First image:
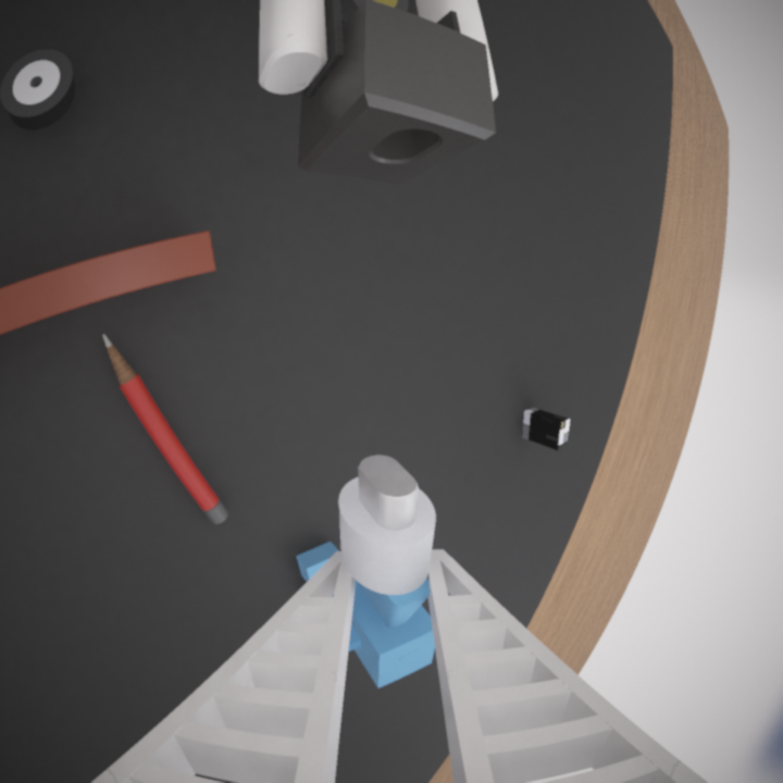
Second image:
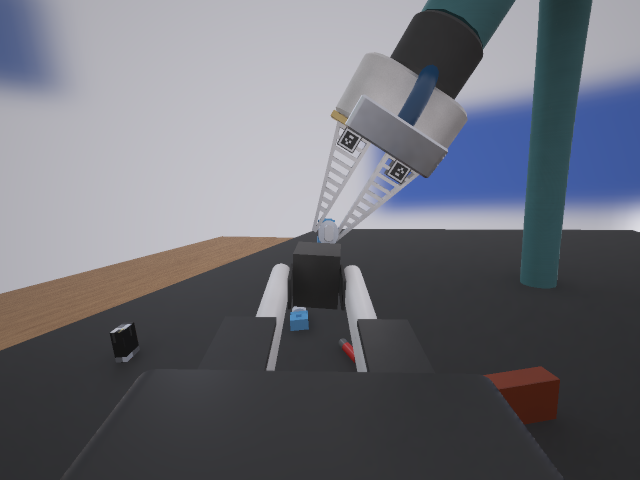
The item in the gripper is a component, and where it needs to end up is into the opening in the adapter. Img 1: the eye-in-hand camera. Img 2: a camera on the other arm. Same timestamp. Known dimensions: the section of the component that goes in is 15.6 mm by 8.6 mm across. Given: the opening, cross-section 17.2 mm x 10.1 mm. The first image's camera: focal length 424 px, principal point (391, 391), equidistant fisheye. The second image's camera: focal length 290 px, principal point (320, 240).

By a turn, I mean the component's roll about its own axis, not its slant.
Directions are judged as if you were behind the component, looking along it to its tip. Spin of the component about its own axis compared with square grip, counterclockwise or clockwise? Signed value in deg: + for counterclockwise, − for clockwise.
-29
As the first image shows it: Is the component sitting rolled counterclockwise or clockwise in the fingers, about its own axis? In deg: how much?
Counterclockwise, 29°
